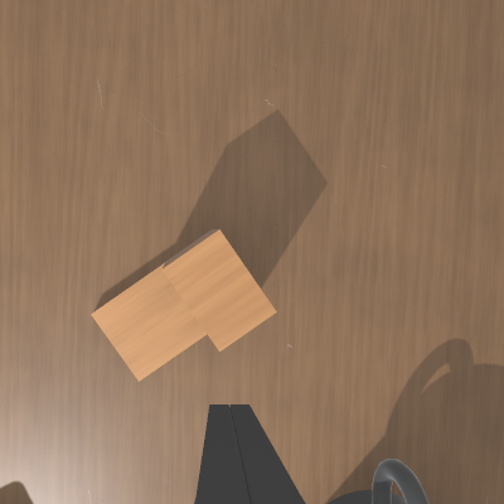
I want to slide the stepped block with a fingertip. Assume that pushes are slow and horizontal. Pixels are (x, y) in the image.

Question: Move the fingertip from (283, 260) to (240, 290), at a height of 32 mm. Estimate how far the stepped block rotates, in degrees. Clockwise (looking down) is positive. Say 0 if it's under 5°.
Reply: 19
